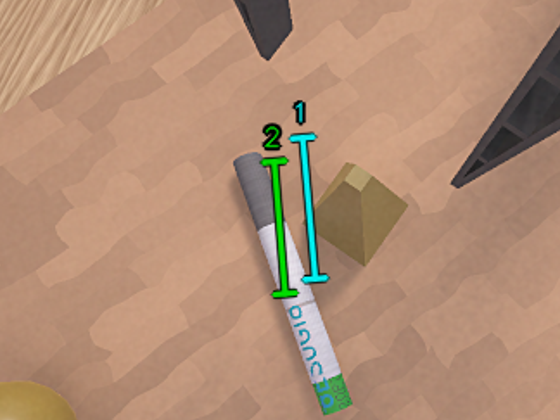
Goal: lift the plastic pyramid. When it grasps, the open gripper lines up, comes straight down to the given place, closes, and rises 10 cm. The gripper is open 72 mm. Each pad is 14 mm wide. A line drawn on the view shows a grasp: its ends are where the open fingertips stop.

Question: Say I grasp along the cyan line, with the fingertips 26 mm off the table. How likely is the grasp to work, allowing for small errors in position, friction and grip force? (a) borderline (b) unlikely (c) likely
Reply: b
